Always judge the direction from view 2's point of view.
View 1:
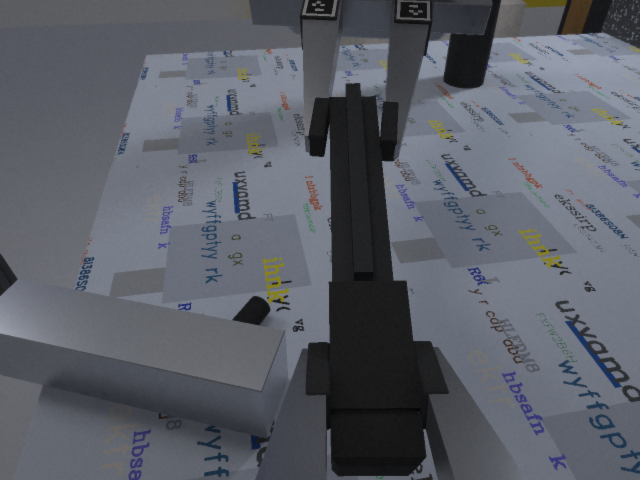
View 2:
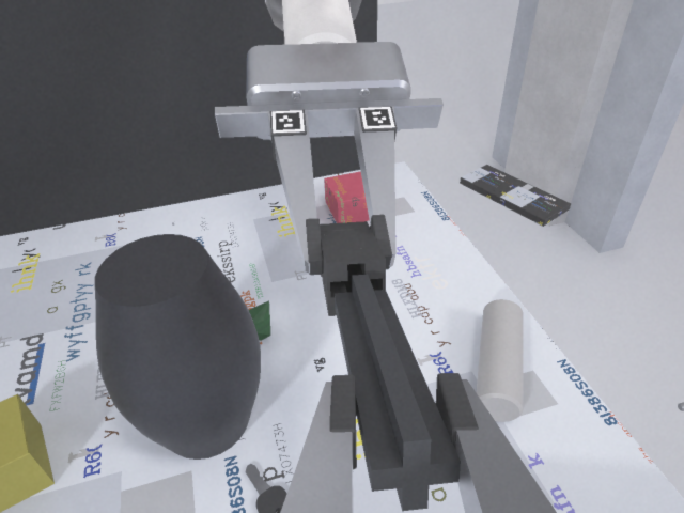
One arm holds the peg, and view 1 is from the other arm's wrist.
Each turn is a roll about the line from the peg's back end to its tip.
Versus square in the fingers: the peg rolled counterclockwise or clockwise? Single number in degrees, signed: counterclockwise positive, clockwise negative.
0
